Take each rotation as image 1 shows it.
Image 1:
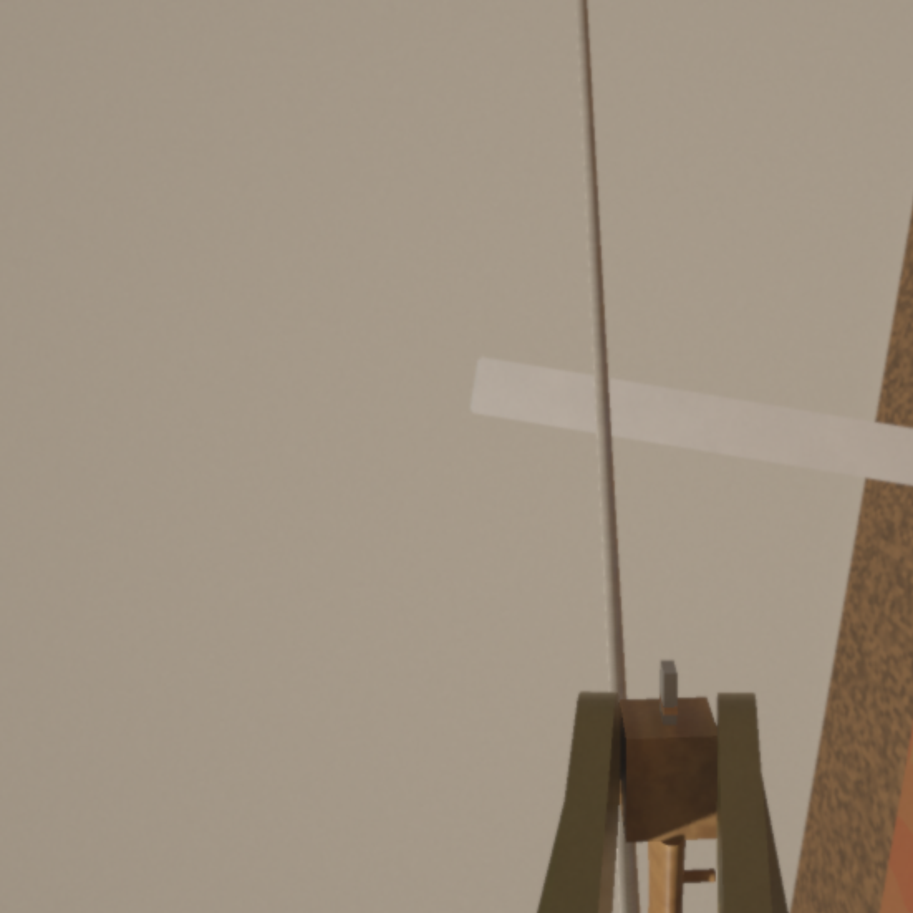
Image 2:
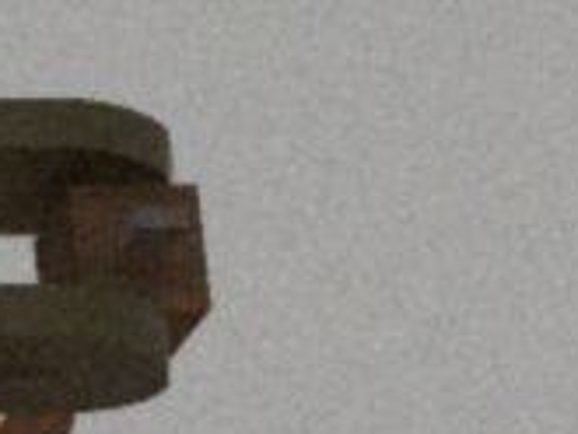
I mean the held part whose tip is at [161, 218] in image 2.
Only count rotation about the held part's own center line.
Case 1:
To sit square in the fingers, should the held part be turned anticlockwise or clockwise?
clockwise
